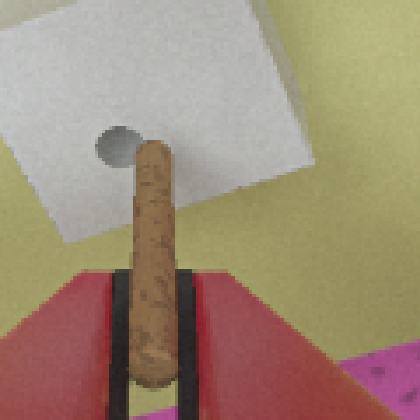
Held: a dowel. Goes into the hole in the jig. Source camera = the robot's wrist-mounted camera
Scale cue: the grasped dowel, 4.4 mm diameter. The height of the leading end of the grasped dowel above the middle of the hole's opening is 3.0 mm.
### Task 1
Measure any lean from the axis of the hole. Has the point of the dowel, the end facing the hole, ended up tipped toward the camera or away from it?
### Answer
Away from it
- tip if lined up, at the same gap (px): [119, 161]
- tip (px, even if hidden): [153, 154]
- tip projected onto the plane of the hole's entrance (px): [153, 140]
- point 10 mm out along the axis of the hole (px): [118, 196]
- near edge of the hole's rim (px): [120, 126]
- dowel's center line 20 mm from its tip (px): [153, 239]
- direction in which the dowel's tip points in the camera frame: [0.05, -0.49, 0.87]
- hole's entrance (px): [120, 147]
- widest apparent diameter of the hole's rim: 51 px
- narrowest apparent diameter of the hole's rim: 42 px
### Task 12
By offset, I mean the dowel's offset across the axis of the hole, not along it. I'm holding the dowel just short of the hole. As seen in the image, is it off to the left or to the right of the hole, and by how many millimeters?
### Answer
To the right, 4.0 mm
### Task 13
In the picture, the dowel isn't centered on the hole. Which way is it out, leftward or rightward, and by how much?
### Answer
Rightward, 4.0 mm
